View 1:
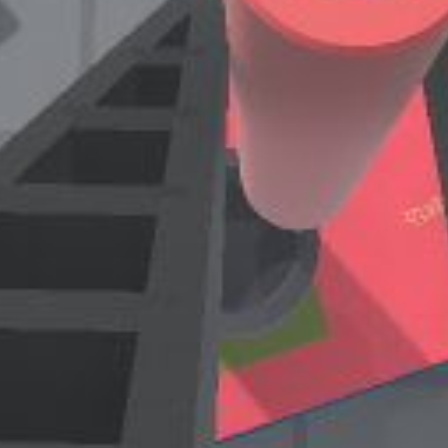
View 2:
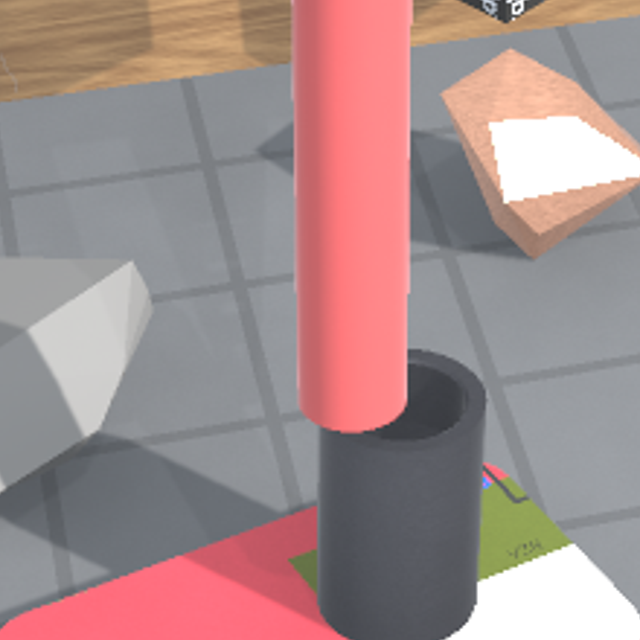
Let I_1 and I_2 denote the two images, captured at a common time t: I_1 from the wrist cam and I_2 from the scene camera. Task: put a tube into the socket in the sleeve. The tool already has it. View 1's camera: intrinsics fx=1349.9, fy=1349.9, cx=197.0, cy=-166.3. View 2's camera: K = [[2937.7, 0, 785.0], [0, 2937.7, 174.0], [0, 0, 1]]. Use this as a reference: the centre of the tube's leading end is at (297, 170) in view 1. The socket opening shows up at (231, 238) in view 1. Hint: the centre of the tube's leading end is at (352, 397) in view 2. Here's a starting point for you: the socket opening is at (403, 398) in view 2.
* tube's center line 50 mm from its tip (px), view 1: (309, 117)
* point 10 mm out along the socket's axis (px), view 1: (229, 232)
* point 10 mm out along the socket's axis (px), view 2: (404, 350)
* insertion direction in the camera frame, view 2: [-0.09, 0.83, 0.55]
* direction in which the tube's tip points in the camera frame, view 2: [-0.08, 0.83, 0.55]
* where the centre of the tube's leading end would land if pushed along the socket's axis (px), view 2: (351, 441)
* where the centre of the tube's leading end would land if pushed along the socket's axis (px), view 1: (296, 178)

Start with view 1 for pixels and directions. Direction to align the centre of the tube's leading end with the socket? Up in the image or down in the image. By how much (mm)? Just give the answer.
down, 9.0 mm

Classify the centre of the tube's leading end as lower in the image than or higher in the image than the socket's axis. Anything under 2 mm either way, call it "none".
higher

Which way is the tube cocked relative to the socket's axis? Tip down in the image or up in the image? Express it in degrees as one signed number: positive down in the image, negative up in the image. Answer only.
0

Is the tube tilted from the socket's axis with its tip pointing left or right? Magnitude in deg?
left, 1 deg

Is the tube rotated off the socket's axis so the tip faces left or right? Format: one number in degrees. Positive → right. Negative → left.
-1
